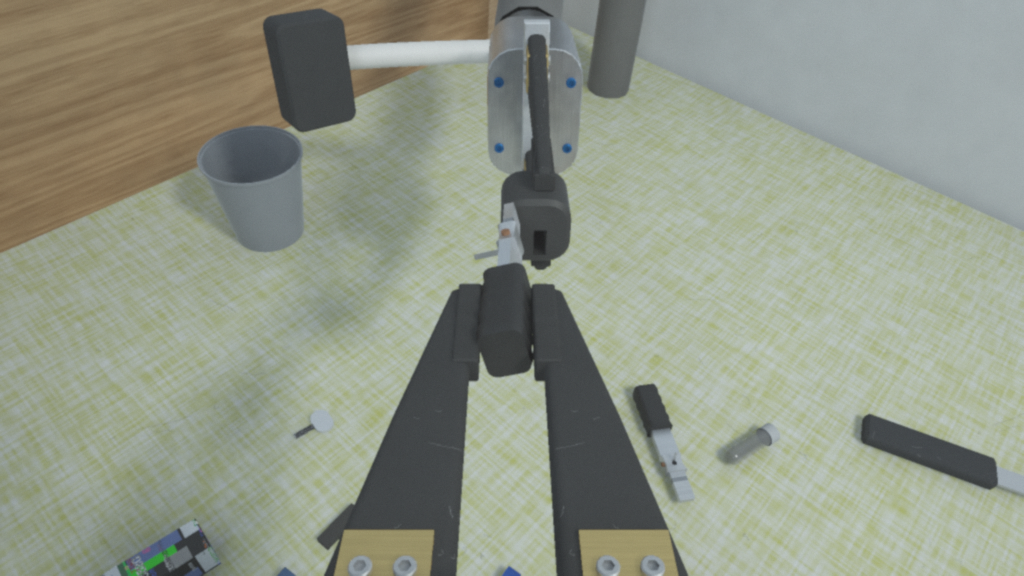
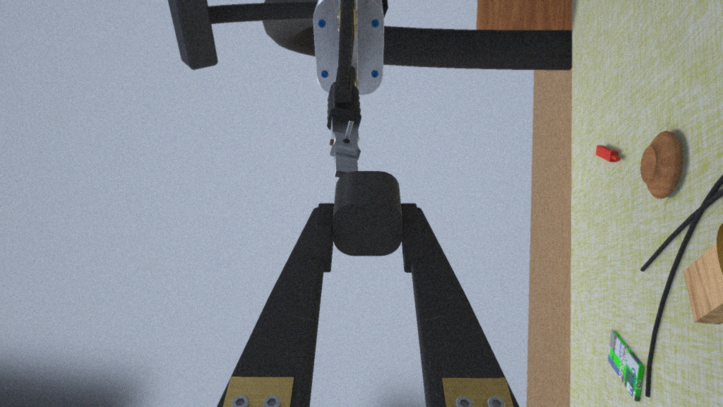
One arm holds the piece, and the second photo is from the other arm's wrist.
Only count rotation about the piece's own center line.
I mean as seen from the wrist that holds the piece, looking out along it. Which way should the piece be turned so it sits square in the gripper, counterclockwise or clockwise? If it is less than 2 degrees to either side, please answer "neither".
clockwise
